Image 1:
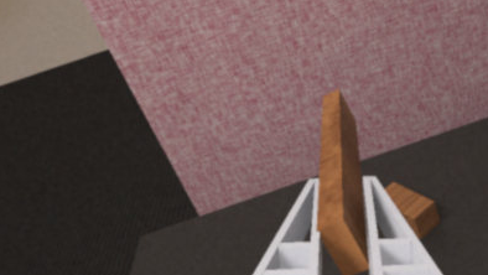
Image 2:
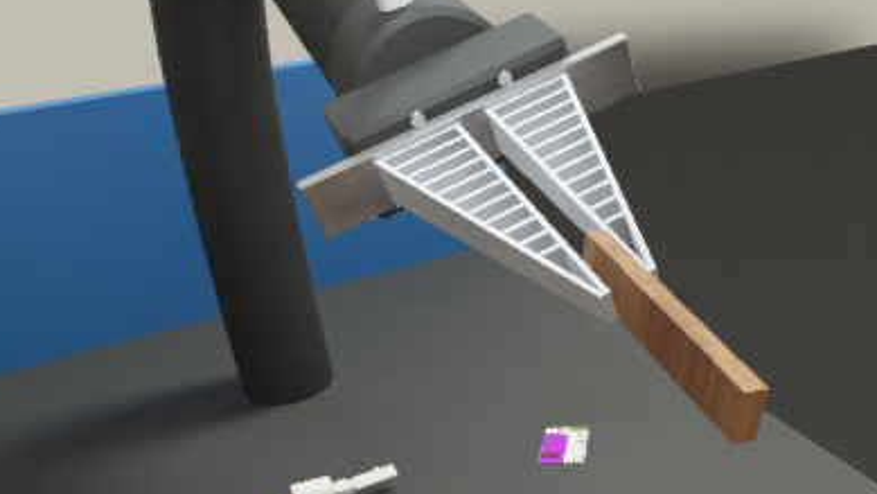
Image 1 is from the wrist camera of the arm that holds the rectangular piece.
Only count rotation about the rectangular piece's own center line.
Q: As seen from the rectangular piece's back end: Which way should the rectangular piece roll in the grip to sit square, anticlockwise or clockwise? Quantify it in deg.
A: 24° clockwise
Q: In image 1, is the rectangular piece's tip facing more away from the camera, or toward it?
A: away
